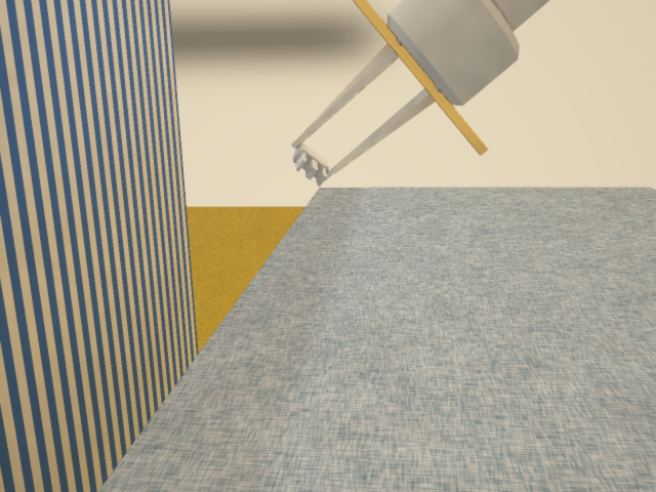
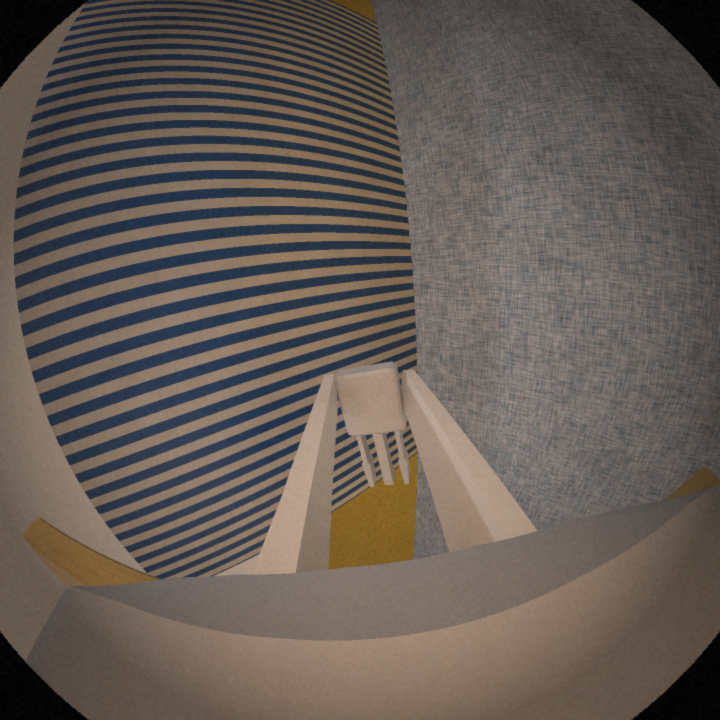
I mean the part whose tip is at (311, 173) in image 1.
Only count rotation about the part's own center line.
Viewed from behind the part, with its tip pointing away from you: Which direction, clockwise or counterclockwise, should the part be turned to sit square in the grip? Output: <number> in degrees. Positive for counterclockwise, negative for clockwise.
12

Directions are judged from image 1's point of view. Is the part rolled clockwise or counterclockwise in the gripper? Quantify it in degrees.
Counterclockwise, 12°
